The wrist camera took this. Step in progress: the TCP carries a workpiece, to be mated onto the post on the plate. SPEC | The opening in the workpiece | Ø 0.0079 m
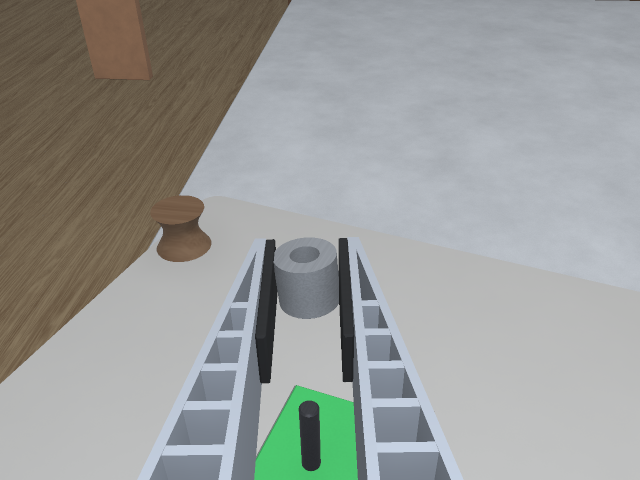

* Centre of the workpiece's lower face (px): (309, 299)
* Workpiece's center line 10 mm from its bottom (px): (306, 270)
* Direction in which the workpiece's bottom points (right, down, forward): [0.08, 0.84, 0.54]
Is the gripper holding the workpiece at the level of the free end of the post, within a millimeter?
No
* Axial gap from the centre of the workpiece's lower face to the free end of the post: 43 mm
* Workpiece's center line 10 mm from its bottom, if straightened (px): (308, 271)
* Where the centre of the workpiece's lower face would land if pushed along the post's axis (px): (313, 403)
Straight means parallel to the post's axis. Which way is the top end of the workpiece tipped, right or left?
It's tipped left.
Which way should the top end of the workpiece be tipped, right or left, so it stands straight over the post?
It should be tipped right.
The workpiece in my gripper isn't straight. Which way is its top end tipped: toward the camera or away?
Away from the camera.
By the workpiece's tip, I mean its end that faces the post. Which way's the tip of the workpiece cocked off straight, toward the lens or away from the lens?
Toward
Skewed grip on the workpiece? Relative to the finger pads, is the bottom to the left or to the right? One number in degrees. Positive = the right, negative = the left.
4
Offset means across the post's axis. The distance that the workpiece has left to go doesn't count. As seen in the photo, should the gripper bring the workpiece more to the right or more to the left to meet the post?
It should bring it more to the left.
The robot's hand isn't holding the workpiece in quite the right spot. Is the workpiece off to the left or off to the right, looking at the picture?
It's off to the right.
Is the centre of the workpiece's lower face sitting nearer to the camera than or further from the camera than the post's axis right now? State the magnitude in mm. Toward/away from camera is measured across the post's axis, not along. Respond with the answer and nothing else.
2 mm further
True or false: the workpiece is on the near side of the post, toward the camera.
False
